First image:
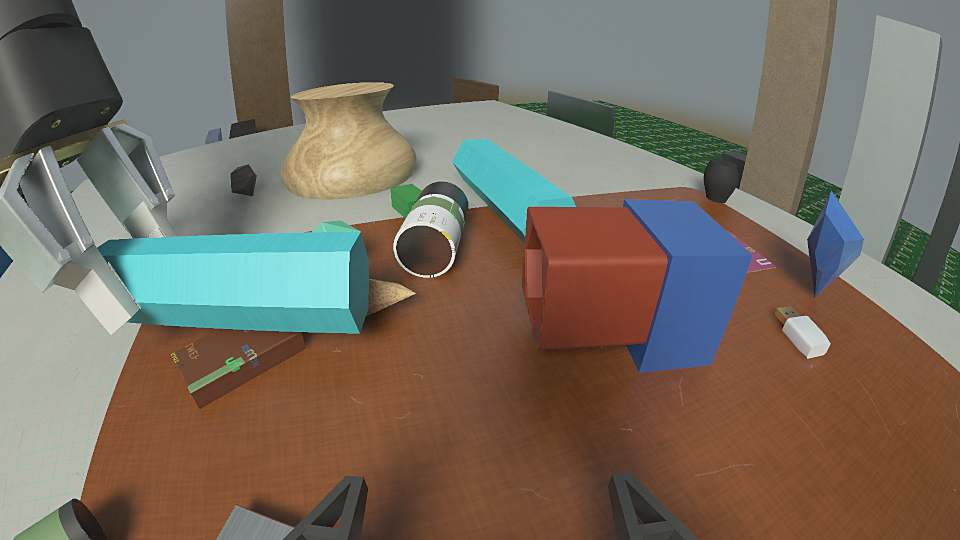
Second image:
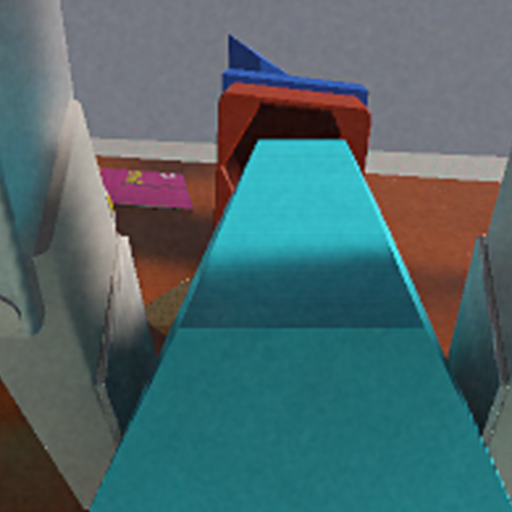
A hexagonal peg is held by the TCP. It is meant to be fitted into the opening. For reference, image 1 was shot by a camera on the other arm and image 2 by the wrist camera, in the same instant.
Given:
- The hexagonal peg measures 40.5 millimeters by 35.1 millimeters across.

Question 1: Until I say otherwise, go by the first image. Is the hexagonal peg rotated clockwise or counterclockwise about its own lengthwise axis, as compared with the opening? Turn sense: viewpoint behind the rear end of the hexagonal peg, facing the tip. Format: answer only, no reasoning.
Counterclockwise

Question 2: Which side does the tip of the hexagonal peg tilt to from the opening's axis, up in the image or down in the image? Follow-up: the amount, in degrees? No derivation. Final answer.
Down, 1°

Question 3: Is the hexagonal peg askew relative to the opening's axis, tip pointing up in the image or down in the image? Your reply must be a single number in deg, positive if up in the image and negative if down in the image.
-1

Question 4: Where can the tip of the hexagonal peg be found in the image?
[359, 282]

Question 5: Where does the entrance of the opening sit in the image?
[532, 275]

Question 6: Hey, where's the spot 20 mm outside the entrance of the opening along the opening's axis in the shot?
[482, 276]

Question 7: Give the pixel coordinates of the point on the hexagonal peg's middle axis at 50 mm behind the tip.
[247, 281]

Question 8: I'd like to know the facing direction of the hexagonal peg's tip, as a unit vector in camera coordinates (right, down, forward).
[1.00, 0.00, 0.05]

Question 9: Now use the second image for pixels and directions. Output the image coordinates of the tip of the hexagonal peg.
[301, 220]

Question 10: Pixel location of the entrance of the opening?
[290, 174]

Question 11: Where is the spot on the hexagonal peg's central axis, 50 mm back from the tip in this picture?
[301, 272]

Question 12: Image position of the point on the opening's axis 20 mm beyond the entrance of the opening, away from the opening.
[290, 185]

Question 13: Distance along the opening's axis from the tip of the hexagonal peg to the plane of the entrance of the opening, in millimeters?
68.9 mm

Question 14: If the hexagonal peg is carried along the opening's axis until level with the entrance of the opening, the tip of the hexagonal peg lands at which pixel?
[298, 175]

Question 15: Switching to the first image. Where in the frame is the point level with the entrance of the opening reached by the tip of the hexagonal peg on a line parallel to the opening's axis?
[533, 278]

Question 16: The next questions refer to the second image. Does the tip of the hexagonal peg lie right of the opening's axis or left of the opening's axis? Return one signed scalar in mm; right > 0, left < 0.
+2.7

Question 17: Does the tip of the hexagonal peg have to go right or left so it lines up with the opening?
Left
